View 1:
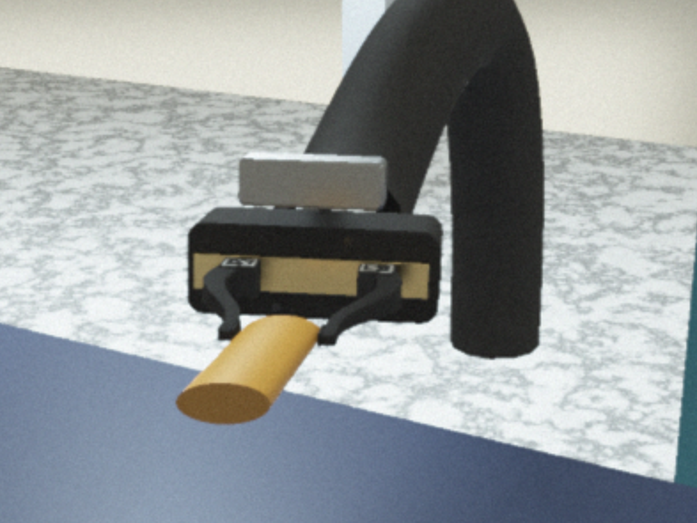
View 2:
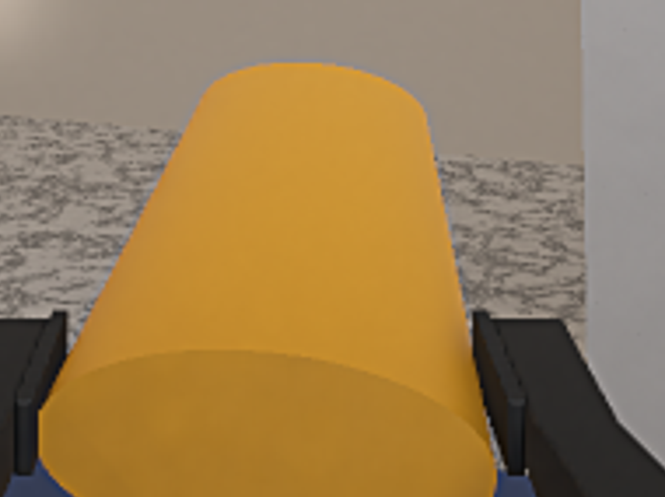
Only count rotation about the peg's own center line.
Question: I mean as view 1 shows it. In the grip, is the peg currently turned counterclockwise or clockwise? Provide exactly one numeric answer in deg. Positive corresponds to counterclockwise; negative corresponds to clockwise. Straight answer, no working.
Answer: +4
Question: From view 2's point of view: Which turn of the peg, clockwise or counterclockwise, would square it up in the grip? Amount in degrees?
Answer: counterclockwise, 4°
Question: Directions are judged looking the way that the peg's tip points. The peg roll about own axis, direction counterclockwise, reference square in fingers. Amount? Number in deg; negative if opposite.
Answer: -4
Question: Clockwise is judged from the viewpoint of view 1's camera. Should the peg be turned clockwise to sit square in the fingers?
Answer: yes
